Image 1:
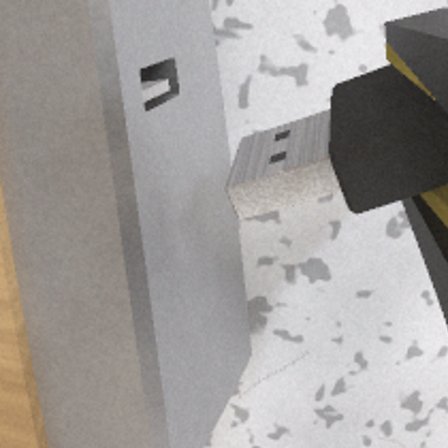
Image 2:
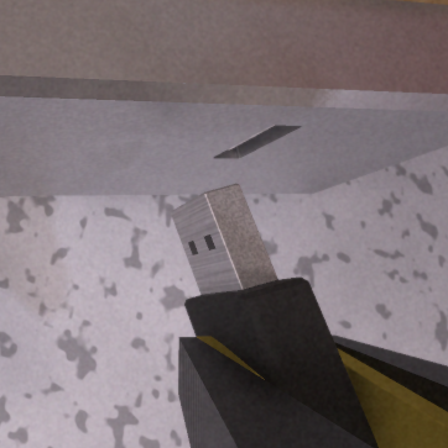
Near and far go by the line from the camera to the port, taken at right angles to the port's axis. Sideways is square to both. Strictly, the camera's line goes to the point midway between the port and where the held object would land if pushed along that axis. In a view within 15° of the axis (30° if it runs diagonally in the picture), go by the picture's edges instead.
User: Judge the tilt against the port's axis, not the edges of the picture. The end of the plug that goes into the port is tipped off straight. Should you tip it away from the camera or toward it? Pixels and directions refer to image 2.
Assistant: away
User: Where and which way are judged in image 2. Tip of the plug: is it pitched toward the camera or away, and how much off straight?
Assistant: Toward, 8°
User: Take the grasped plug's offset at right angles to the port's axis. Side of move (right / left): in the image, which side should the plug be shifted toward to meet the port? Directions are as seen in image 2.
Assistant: Right
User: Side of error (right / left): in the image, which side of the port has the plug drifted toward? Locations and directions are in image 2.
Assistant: Left
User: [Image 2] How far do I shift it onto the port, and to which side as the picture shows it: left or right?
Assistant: 7.7 mm to the right
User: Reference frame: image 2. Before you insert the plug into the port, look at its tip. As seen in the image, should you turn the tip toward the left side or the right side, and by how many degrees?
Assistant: The right side, 9 degrees
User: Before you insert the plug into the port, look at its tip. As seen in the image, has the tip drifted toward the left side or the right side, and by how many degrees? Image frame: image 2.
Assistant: The left side, 9 degrees
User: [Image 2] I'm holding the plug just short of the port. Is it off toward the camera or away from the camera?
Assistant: It's off toward the camera.
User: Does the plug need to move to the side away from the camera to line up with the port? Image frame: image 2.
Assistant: Yes
